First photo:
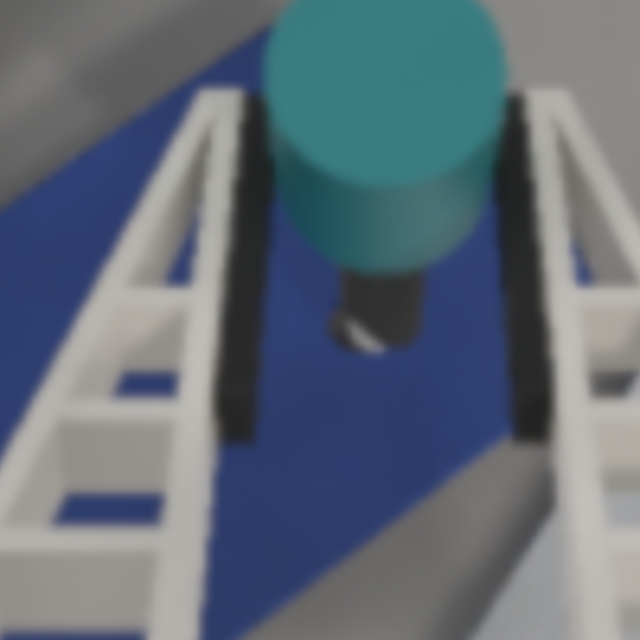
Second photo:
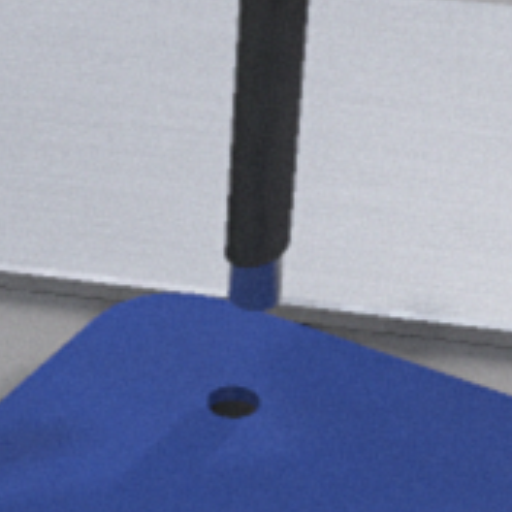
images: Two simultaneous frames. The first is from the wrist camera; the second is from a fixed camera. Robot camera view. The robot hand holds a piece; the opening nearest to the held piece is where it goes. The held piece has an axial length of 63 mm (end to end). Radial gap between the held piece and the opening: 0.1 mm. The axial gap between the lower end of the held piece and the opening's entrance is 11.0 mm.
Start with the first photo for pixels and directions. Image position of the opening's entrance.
(357, 323)
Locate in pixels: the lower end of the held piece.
(379, 320)
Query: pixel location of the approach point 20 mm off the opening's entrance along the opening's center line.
(355, 256)
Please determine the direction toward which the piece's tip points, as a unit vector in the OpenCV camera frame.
[-0.01, 0.35, 0.94]
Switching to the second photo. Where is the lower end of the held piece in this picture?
(254, 297)
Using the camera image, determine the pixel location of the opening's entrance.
(233, 401)
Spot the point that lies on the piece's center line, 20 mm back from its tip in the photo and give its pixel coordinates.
(266, 121)
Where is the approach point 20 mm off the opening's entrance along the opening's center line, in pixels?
(236, 237)
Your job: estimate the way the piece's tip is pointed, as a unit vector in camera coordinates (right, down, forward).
[-0.03, 0.82, 0.57]
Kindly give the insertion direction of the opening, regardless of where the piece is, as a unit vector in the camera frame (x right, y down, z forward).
[0.00, 0.81, 0.59]
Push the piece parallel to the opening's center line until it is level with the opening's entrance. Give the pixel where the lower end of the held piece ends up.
(251, 384)
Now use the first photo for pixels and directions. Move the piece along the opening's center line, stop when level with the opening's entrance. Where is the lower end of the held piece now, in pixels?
(379, 354)
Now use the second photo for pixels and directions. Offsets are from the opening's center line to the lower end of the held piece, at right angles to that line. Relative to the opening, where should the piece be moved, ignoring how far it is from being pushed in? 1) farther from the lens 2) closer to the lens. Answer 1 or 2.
2
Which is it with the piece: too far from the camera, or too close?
Too far from the camera, 3.0 mm.
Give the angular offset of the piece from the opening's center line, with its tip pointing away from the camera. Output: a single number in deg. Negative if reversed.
-1
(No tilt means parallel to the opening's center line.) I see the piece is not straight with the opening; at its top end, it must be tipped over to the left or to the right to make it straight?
It must be tipped to the left.
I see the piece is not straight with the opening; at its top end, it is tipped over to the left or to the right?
It is tipped to the right.
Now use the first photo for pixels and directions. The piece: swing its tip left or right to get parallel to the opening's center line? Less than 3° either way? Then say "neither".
neither
